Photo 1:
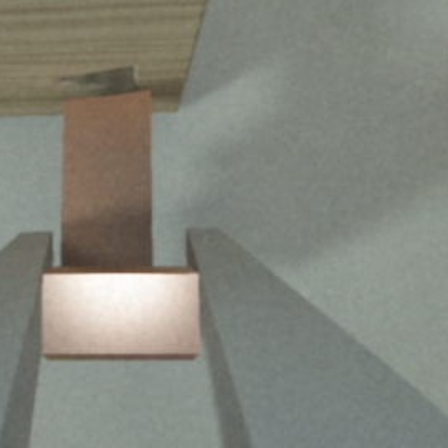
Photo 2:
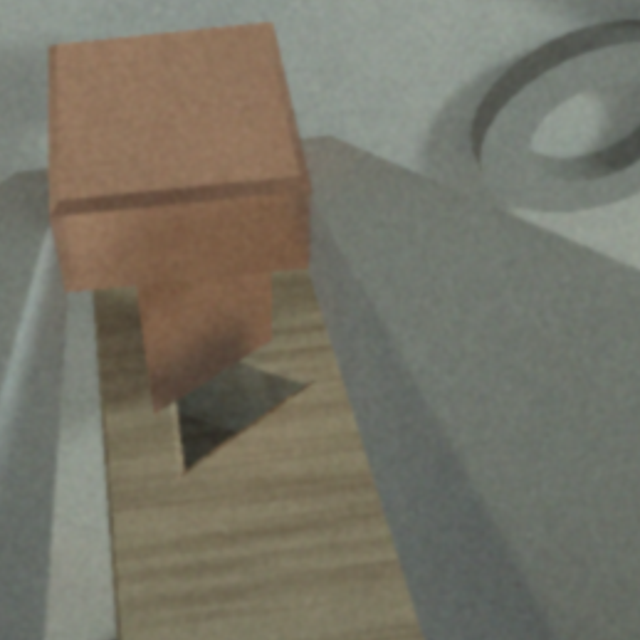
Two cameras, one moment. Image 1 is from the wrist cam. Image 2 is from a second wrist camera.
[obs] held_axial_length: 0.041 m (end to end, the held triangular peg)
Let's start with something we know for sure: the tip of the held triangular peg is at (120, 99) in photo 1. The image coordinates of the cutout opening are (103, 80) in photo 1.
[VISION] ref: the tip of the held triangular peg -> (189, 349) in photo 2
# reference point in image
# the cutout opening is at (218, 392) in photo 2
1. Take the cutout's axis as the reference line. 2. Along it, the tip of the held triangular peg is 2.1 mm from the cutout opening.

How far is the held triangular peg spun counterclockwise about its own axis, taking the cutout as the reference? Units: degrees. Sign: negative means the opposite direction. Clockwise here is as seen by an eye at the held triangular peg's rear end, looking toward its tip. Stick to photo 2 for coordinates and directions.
-1
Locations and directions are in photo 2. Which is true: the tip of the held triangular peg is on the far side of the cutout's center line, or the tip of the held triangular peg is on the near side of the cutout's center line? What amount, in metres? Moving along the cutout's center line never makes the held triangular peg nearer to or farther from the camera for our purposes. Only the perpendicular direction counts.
Far side, 0.0049 m
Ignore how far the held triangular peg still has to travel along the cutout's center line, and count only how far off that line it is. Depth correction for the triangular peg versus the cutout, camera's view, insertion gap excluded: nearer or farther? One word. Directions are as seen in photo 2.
nearer
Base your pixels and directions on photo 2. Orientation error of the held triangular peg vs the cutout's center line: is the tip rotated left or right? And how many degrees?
Left, 1°
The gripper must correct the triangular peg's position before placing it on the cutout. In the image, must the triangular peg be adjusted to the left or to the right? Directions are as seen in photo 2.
To the right
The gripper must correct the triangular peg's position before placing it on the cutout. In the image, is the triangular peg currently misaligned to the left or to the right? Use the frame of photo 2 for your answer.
To the left
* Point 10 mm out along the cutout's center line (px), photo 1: (104, 140)
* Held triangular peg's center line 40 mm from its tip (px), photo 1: (120, 346)
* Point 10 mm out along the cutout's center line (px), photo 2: (214, 345)
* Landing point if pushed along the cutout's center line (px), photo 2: (191, 359)
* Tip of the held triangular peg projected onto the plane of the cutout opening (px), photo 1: (120, 87)
